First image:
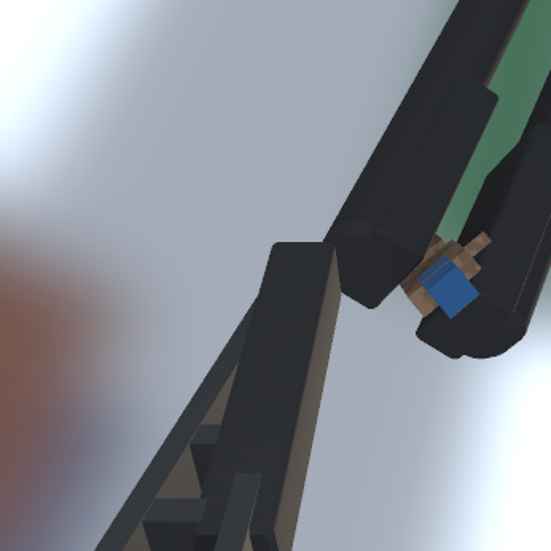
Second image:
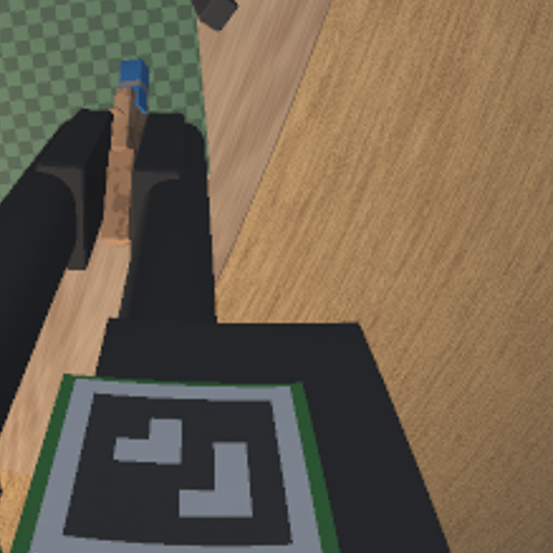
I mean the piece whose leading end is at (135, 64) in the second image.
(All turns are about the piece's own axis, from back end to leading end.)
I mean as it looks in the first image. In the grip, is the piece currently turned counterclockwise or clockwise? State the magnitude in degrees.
18° clockwise
